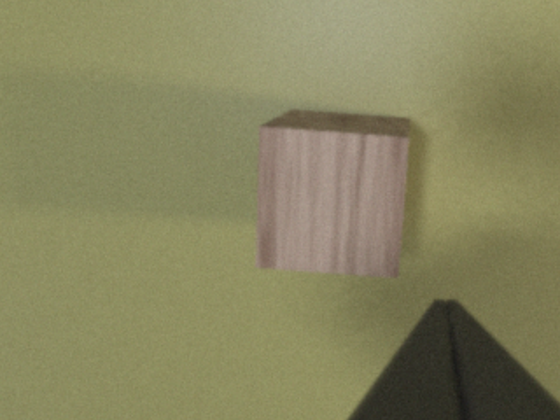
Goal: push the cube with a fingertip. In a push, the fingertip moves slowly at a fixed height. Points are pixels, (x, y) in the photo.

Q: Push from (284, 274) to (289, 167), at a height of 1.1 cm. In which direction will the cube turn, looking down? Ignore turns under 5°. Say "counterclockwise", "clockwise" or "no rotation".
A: clockwise
